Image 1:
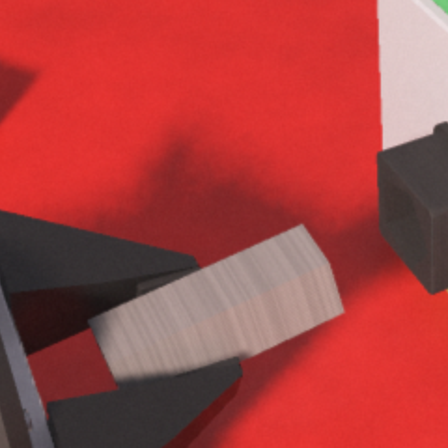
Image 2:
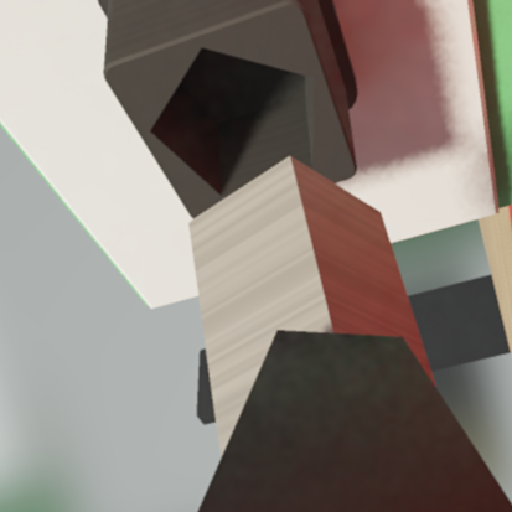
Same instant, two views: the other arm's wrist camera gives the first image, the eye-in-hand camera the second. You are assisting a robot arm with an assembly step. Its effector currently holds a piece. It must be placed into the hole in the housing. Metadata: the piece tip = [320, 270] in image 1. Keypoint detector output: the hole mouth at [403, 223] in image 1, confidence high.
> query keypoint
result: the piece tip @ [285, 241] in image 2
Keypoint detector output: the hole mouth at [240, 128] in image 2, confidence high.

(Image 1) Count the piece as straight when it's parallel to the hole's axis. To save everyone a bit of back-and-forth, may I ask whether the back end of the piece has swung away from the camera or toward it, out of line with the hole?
Away
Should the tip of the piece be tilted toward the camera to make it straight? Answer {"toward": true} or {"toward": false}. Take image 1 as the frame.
{"toward": false}
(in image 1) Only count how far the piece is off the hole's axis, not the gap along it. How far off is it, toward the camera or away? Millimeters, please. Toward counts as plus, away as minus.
-3.9 mm
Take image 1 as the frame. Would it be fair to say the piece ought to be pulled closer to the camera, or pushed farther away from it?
pulled
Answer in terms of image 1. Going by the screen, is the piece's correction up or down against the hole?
The correction is up on the screen.
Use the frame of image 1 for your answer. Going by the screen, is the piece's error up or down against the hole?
The error is down on the screen.
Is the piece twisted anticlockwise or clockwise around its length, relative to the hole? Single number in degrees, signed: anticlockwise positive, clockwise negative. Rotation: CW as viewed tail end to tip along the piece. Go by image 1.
-22
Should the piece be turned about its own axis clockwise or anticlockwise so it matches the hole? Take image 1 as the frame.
anticlockwise
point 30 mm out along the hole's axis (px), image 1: [300, 261]
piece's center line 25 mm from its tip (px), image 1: [233, 311]
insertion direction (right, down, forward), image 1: [0.88, -0.32, 0.36]
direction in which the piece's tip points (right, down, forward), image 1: [0.87, -0.40, 0.29]
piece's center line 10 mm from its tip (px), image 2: [298, 297]
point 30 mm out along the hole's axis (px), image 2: [247, 282]
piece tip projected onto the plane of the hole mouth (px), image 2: [275, 117]
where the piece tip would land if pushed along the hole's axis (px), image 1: [404, 239]
